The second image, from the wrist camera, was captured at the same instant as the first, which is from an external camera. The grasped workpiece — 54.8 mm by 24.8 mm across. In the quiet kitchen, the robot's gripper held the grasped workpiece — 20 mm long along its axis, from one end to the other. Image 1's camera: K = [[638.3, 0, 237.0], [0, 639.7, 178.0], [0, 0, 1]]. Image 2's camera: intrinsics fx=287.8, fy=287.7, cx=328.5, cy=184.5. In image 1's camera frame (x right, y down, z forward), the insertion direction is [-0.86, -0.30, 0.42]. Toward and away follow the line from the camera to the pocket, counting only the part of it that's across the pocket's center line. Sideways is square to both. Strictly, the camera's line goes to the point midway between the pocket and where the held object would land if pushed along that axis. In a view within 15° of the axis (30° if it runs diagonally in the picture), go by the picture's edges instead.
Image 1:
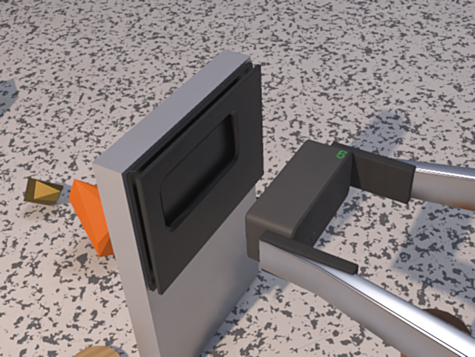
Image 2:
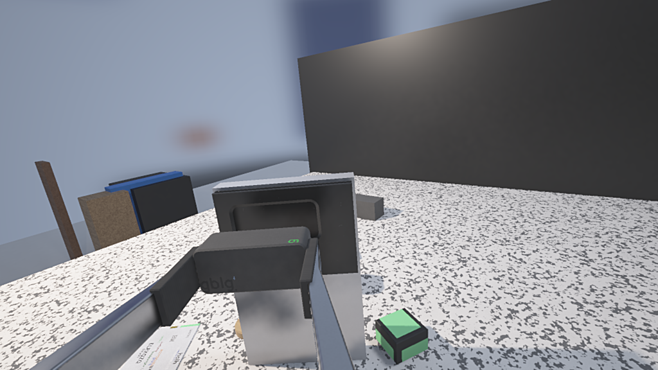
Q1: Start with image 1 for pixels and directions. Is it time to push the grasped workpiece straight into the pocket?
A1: Yes. It's lined up and straight, so guide it straight in.
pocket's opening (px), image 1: (203, 169)
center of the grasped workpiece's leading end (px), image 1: (278, 195)
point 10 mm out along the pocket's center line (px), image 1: (223, 176)
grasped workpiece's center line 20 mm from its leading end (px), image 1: (323, 211)
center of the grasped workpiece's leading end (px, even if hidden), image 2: (262, 249)
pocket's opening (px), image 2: (275, 223)
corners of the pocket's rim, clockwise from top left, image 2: (230, 208), (315, 201), (319, 238), (237, 243)
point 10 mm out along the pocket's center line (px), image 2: (272, 229)
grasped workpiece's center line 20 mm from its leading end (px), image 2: (251, 269)
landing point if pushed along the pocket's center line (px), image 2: (275, 223)
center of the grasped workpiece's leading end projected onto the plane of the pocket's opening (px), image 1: (203, 169)

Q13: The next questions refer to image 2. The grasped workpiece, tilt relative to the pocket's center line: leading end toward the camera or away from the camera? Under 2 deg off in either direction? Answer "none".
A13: none
